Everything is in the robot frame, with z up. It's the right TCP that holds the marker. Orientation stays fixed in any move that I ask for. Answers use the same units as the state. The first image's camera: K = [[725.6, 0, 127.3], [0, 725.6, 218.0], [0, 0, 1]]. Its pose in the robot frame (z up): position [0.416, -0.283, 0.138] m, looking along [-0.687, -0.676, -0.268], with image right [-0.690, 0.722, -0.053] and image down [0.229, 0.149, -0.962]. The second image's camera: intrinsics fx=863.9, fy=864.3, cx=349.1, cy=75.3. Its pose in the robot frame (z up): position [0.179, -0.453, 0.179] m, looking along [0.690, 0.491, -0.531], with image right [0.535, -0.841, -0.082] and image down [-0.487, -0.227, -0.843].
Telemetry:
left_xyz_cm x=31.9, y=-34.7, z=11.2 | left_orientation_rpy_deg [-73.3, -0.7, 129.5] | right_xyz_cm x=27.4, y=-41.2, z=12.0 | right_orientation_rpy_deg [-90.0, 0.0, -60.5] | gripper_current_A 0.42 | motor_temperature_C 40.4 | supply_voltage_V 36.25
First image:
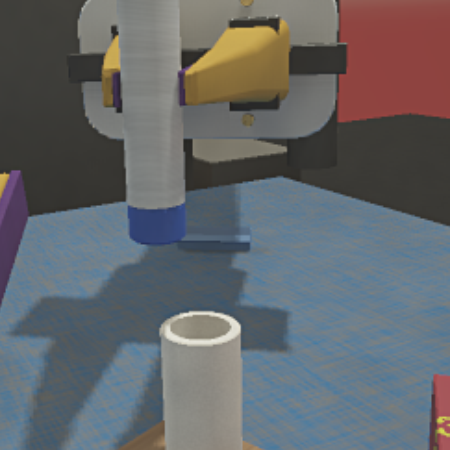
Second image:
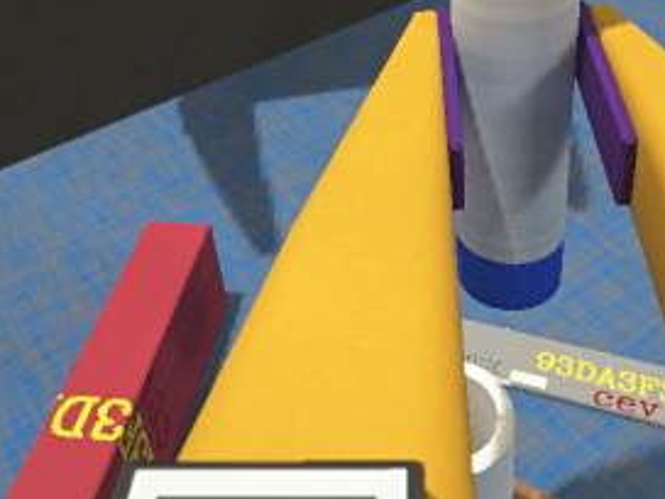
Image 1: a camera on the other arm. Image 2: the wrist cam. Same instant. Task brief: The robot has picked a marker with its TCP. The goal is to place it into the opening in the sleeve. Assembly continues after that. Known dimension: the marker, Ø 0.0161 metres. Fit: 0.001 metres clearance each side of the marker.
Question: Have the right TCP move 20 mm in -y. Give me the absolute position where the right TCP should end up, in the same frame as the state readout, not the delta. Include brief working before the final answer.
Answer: Now at x=27.4, y=-41.2, z=12.0
Move by x=0.0, y=-2.0, z=0.0
x: 27.4 + 0.0 = 27.4
y: -41.2 - 2.0 = -43.2
z: 12.0 + 0.0 = 12.0
So: x=27.4, y=-43.2, z=12.0
